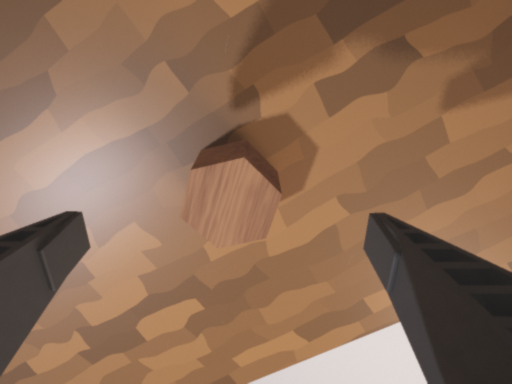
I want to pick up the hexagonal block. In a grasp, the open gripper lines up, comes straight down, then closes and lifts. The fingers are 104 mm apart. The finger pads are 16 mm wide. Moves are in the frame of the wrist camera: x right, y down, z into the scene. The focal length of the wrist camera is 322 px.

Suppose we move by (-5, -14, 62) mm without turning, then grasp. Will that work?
Yes

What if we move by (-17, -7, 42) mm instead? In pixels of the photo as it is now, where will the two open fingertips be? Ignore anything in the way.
(96, 205) and (303, 207)

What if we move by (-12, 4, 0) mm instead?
(55, 240) and (334, 241)

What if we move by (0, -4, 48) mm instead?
(135, 211) and (334, 212)

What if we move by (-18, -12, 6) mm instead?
(48, 196) and (314, 198)

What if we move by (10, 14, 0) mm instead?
(114, 267) and (392, 269)

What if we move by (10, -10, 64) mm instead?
(162, 198) and (344, 199)

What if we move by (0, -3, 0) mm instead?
(87, 222) and (365, 223)
